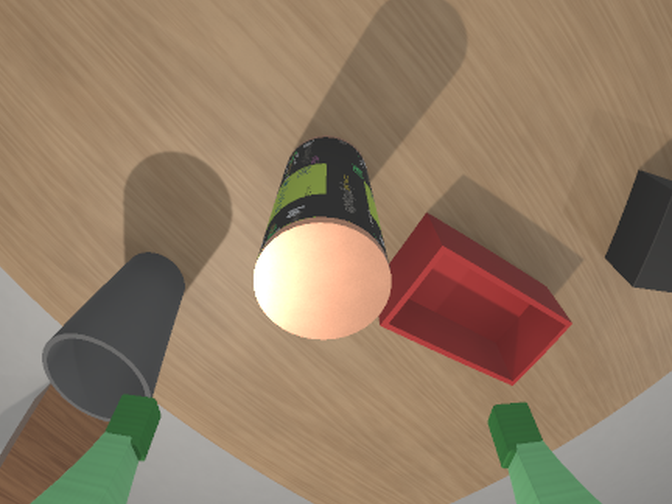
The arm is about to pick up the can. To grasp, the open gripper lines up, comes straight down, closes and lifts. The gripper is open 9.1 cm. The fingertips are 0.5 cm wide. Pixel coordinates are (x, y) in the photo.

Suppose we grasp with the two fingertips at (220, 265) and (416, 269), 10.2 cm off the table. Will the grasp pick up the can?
Yes.
